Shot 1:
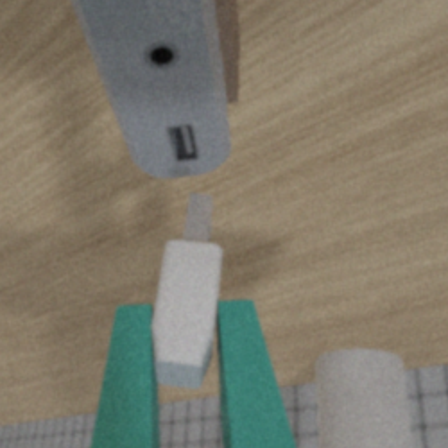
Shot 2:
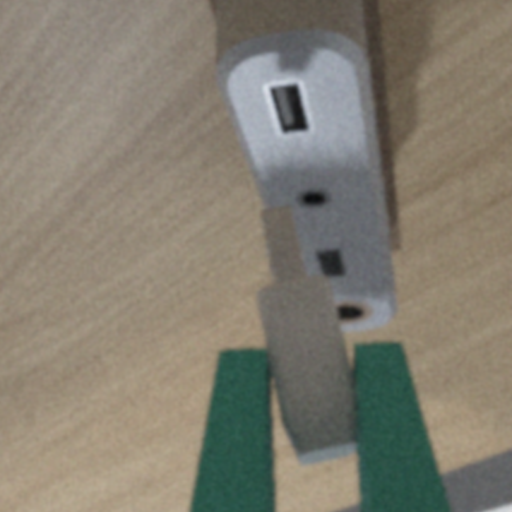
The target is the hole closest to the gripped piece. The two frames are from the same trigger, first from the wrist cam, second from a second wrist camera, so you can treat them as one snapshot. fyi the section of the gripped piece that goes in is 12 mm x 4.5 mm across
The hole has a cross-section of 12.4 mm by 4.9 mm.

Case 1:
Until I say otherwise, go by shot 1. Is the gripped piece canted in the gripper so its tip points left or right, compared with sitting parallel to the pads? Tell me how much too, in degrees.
10 deg right
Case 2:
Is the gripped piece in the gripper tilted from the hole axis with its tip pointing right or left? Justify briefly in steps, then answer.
Tip at (200, 211)
30 mm back along its center line: (182, 349)
If it were straight, that would be at (210, 356)
The difference has a component of 28.0 px left
At about 5.67 px/mm, that's 28.0 / 5.67 = 4.9 mm
Its tail end leans asin(4.9 / 30) = 9° that way, so its tip points right
So: Right
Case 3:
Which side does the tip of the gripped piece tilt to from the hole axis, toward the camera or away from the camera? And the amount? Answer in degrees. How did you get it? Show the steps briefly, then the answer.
If it were straight, the gripped piece would be seen about 59° from end-on
It's seen about 54° from end-on
Its tail end leans 59 - 54 = 5° toward the camera, so its tip points away from the camera
So: 5 deg away
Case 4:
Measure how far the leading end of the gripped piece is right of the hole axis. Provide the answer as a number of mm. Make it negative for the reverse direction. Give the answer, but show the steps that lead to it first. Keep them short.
Tip at (200, 211), hole at (183, 143)
Gap along the axis ≈ 19.4 mm
Pushed straight in, it lands at (195, 135)
Its miss has a component of 12.7 px right
Scale that way ≈ 4.54 px/mm
Offset = 12.7 / 4.54 = 2.8 mm
So: 2.8
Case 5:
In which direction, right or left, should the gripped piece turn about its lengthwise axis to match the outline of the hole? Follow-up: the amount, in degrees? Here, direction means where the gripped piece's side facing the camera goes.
7 deg left
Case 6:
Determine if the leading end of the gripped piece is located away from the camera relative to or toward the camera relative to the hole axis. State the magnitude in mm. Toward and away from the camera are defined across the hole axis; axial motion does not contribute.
2.8 mm toward
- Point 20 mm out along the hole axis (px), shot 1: (187, 221)
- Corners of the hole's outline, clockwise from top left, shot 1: (167, 127), (190, 124), (197, 158), (176, 161)
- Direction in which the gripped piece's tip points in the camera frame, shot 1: [0.14, -0.82, 0.56]
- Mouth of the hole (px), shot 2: (289, 109)
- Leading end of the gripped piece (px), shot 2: (276, 224)
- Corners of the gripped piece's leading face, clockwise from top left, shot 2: (259, 209), (290, 203), (292, 237), (264, 242)
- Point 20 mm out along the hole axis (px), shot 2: (294, 216)
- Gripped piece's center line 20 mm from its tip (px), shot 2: (304, 349)
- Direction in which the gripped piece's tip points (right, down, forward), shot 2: [-0.20, -0.90, 0.39]
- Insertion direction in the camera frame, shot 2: [-0.03, -0.88, 0.48]
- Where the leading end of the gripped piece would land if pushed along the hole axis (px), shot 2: (273, 121)
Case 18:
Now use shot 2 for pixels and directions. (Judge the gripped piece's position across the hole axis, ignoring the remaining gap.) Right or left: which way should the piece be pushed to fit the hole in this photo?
It should be pushed to the right.
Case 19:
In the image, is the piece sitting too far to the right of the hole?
No
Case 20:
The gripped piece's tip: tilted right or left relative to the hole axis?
Left
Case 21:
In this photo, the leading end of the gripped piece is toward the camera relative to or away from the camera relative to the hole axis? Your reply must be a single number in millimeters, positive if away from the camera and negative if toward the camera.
2.9
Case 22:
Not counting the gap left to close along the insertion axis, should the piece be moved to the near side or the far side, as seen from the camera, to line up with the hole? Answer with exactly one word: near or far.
near
